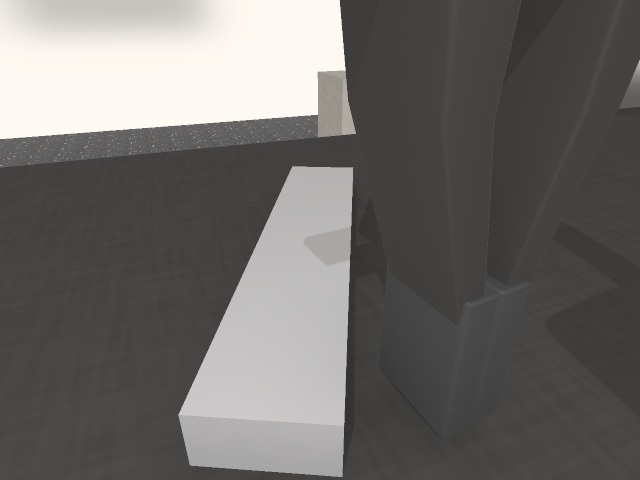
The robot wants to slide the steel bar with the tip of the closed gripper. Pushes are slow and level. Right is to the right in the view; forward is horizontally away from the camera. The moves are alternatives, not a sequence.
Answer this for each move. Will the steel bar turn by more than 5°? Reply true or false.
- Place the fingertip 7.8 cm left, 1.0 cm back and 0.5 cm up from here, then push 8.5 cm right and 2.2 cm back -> true
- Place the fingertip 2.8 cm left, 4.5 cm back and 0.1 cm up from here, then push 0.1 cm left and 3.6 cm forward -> false
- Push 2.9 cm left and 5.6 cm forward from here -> true
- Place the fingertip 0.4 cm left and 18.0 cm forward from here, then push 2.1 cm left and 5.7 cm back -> false
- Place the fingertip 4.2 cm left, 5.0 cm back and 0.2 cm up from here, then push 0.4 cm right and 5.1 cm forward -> false
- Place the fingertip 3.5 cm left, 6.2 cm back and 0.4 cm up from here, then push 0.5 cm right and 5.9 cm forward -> false
